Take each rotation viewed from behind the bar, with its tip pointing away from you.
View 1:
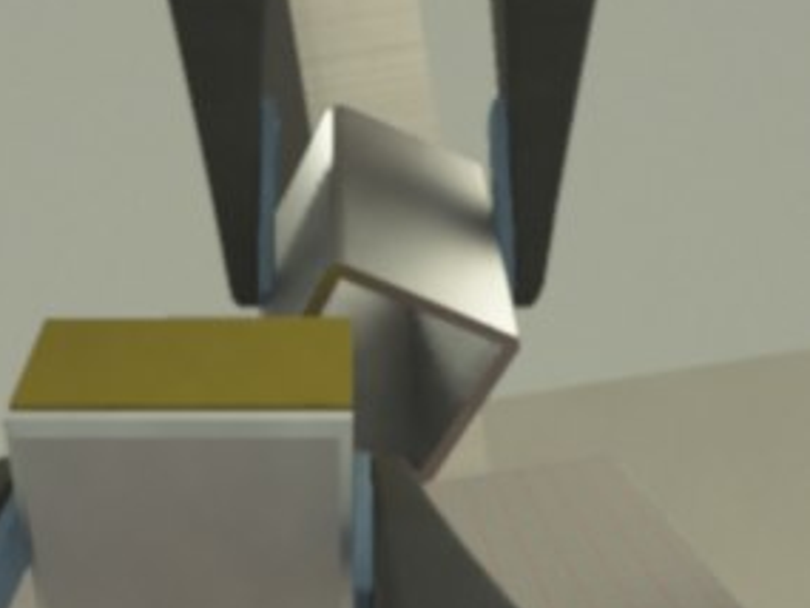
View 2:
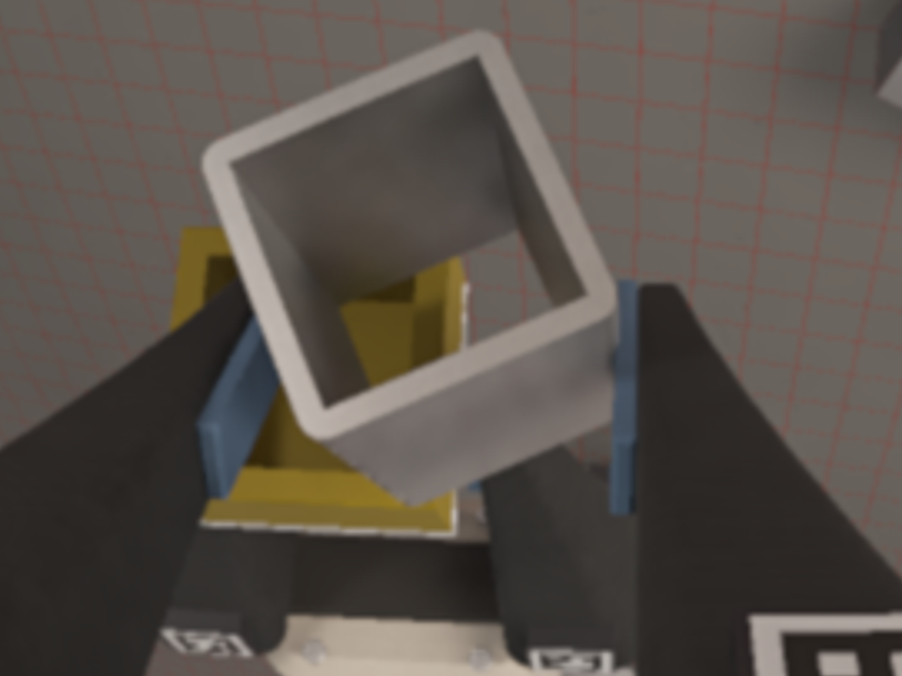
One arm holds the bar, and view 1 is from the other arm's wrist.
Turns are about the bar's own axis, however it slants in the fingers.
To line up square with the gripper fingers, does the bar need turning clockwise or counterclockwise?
clockwise
